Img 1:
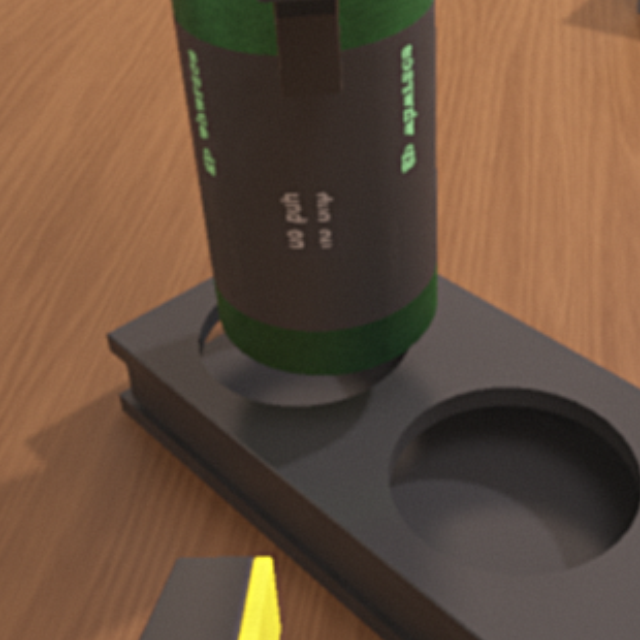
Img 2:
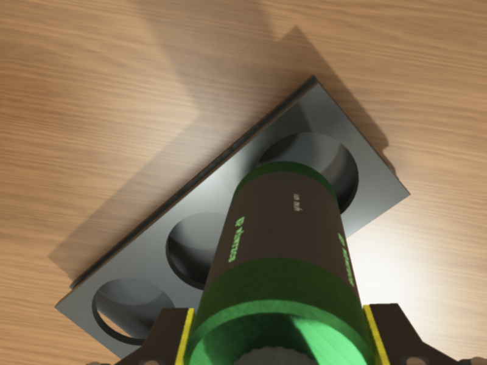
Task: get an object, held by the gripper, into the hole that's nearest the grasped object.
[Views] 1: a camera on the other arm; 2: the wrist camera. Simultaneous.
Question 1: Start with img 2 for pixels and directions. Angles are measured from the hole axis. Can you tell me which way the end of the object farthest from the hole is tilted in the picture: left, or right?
Left

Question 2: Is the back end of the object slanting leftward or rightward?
It slants leftward.

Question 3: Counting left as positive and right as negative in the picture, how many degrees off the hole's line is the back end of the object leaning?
3°

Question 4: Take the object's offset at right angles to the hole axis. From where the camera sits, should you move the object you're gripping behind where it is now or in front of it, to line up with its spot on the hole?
In front

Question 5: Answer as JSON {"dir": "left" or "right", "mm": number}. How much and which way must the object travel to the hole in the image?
{"dir": "right", "mm": 12.4}

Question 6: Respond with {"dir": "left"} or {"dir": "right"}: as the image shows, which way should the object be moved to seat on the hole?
{"dir": "right"}

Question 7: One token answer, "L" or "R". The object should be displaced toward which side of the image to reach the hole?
R
